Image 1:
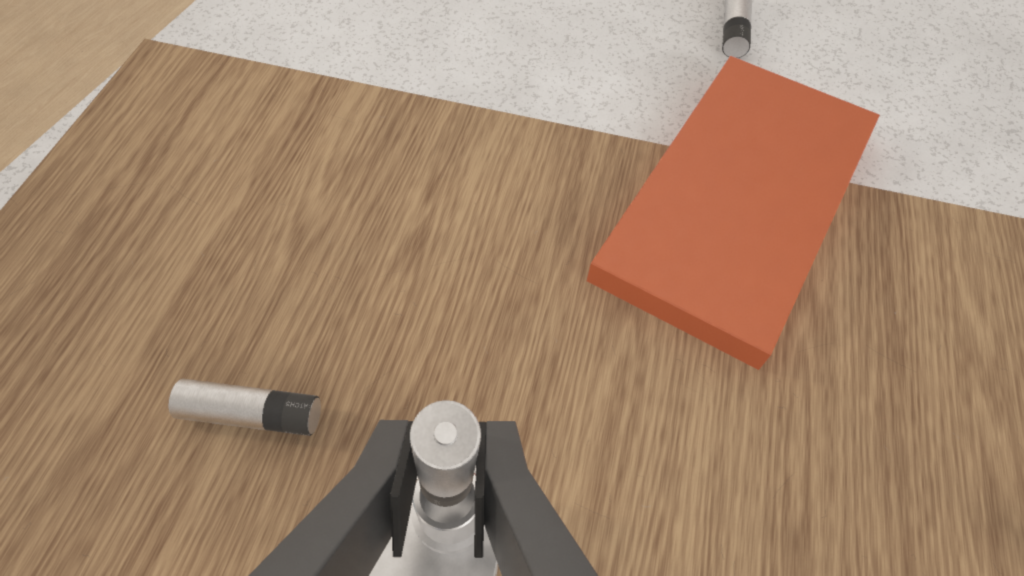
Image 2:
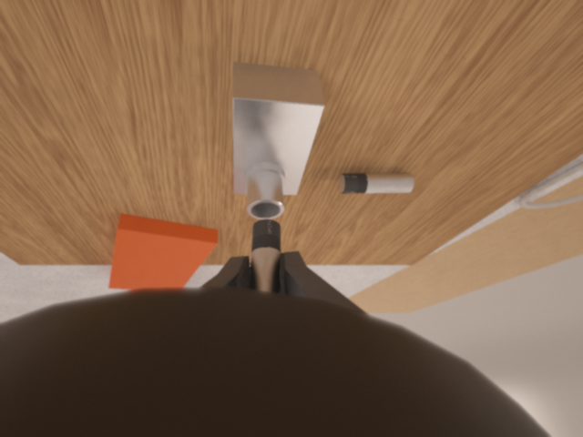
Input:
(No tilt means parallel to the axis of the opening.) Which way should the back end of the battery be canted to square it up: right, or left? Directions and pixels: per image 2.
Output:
It should be canted right.
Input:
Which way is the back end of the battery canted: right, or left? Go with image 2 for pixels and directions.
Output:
It's canted left.
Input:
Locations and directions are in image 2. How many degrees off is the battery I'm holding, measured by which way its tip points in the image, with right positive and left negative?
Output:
4°
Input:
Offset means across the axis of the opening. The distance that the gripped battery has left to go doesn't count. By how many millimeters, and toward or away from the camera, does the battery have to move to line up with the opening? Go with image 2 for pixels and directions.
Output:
2 mm toward the camera.
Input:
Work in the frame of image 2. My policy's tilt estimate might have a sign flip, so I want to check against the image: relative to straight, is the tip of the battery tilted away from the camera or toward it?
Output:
The tip is tilted away from the camera.
